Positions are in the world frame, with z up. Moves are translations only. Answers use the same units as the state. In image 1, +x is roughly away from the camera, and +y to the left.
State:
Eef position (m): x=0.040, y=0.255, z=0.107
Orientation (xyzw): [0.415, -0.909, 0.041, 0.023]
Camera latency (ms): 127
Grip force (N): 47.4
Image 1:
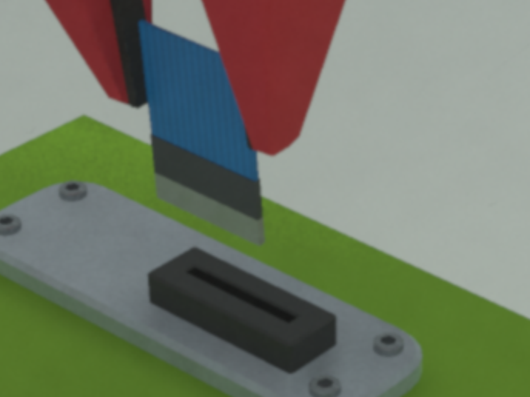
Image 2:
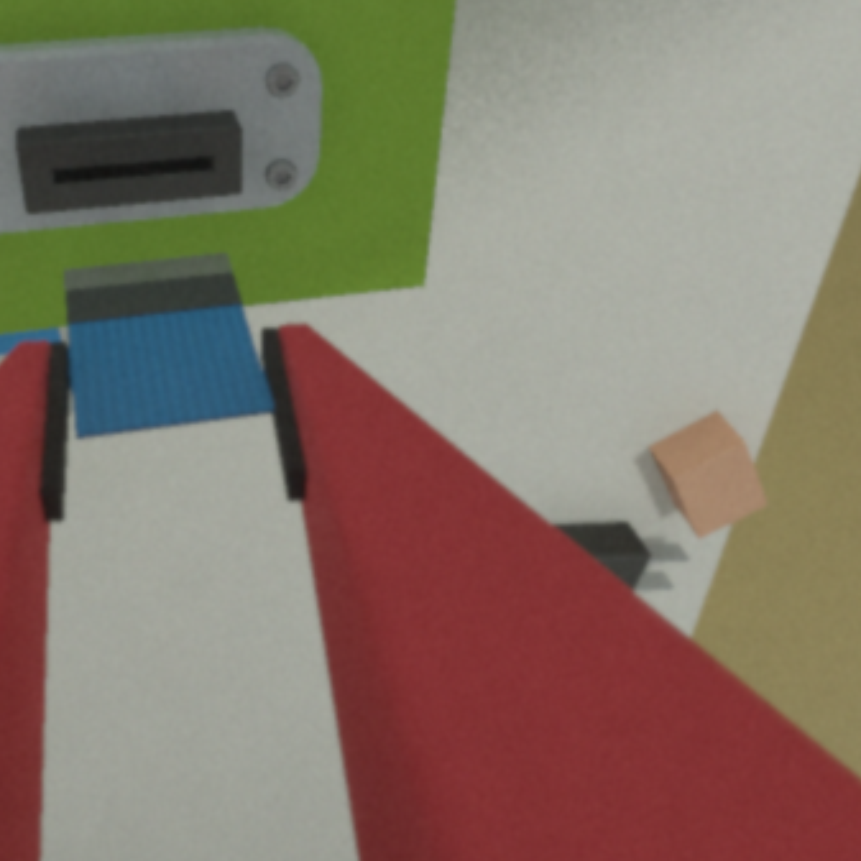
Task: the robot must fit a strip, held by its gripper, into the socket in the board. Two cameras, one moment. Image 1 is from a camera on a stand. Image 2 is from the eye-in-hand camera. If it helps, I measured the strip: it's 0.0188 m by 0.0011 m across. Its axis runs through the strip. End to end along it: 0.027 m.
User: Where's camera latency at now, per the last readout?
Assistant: 127 ms
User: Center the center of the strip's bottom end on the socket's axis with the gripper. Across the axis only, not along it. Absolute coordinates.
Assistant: x=0.044, y=0.252, z=0.107
